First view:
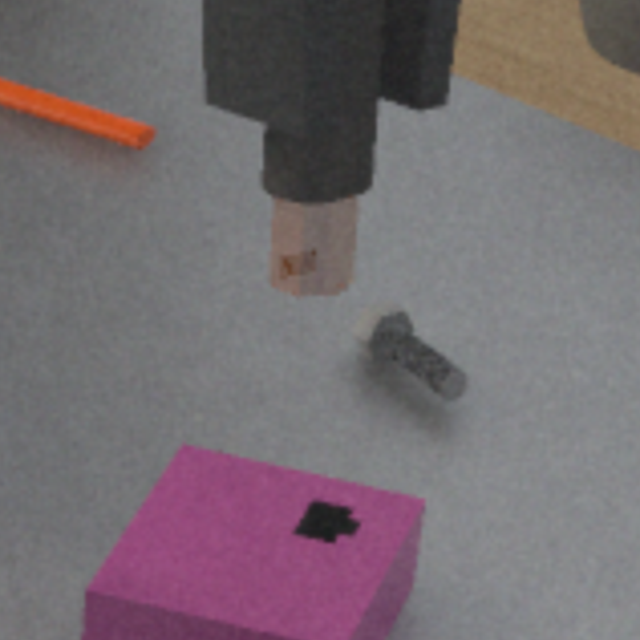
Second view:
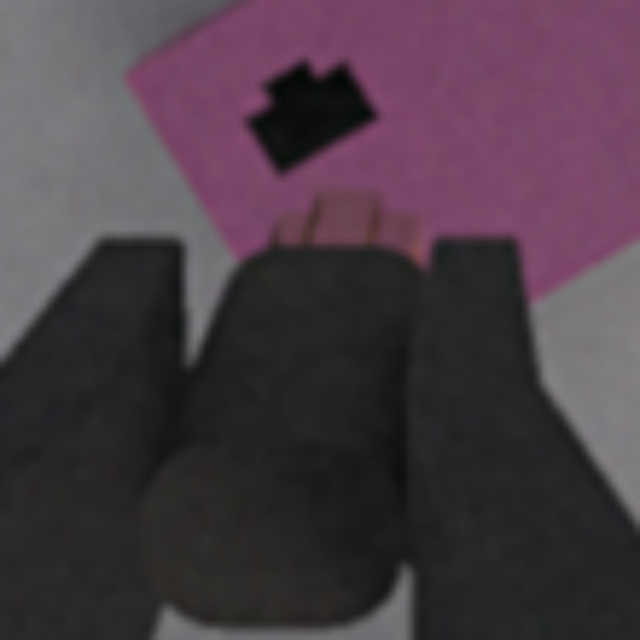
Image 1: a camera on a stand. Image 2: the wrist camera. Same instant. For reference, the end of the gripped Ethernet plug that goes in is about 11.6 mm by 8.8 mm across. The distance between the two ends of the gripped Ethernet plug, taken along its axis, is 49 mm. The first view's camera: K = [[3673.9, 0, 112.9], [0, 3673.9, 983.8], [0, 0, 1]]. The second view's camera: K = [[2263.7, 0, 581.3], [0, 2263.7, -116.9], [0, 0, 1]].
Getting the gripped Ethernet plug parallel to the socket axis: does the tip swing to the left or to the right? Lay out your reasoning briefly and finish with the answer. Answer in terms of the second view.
Tip at [351, 250]
30 mm back along its center line: [308, 407]
If it were straight, that would be at [334, 353]
The difference has a component of 26.5 px to the left
At about 14.43 px/mm, that's 26.5 / 14.43 = 1.8 mm
Its tail end leans asin(1.8 / 30) = 3° that way, so its tip points to the right
Final answer: left
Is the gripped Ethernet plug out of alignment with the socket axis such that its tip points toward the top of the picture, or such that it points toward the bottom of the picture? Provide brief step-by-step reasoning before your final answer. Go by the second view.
Tip at [351, 250]
30 mm back along its center line: [308, 407]
If it were straight, that would be at [334, 353]
The difference has a component of 54.2 px toward the bottom of the picture
At about 14.06 px/mm, that's 54.2 / 14.06 = 3.9 mm
Its tail end leans asin(3.9 / 30) = 7° that way, so its tip points toward the top of the picture
Final answer: up
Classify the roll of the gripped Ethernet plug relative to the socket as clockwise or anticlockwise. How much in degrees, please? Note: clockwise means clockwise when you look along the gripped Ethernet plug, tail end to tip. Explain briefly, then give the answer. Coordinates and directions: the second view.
Across its tip, its midline runs from [281, 250] to [421, 250]
Matched to the socket, that would run from [291, 283] to [411, 216]
So it's rolled about 30° clockwise
Final answer: clockwise, 30°
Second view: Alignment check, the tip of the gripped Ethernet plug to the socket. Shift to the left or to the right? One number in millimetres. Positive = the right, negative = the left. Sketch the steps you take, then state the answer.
Tip at [351, 250], socket at [312, 119]
Gap along the axis ≈ 41.7 mm
Pushed straight in, it lands at [367, 150]
Its miss has a component of 55.2 px to the right
Scale that way ≈ 9.95 px/mm
Offset = 55.2 / 9.95 = 5.5 mm
Final answer: -5.5
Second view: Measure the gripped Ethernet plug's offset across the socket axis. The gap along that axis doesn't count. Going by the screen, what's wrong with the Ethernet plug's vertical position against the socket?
It's low
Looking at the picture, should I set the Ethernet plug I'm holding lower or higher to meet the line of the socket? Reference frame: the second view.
higher
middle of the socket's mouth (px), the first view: [323, 521]
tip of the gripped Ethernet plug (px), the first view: [311, 284]
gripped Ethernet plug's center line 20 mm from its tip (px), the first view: [319, 155]
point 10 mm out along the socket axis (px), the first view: [330, 466]
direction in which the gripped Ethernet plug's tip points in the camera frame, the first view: [-0.03, 0.87, 0.50]
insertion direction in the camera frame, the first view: [-0.07, 0.79, 0.61]
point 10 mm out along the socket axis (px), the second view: [306, 138]
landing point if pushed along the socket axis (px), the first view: [283, 522]
